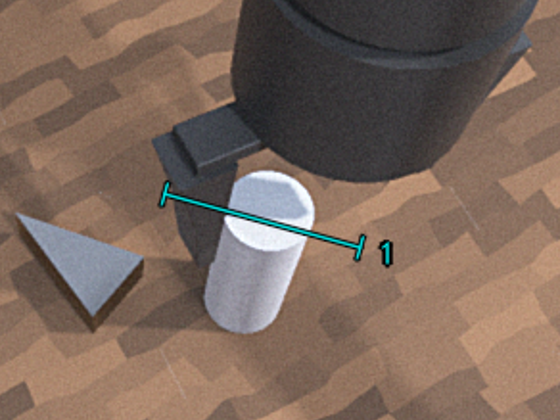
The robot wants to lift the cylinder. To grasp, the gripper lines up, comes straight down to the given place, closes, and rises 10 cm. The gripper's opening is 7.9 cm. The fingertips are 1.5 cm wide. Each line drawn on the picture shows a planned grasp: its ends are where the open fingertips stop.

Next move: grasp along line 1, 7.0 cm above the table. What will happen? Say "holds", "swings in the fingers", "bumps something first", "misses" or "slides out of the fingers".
holds
